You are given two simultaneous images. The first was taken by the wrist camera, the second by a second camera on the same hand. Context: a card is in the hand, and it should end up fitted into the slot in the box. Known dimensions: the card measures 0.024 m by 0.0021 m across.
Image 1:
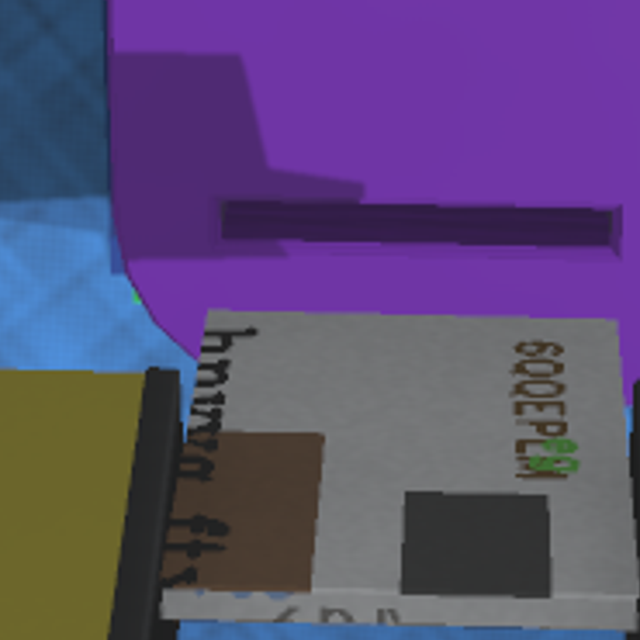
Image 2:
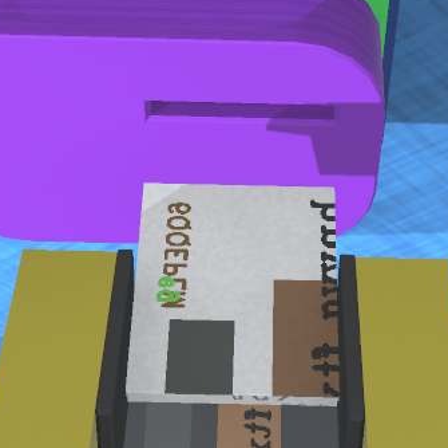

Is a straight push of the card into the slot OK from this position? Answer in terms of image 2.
Yes. It's lined up and straight, so slide it straight in.
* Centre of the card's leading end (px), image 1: x=412, y=329
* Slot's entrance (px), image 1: x=416, y=228
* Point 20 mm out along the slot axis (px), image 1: x=410, y=371
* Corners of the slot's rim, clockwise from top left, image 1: x=219, y=204, x=613, y=212, x=611, y=252, x=220, y=243
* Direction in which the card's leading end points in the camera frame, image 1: [0.01, -0.47, 0.88]
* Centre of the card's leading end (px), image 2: x=239, y=189
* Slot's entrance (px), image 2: x=242, y=113
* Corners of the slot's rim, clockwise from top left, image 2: x=148, y=103, x=335, y=108, x=334, y=123, x=149, y=118
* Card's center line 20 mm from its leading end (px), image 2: x=235, y=315
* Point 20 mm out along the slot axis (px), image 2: x=238, y=227
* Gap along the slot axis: 14 mm
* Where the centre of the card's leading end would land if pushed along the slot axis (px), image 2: x=242, y=112
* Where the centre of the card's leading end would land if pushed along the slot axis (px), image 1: x=416, y=232
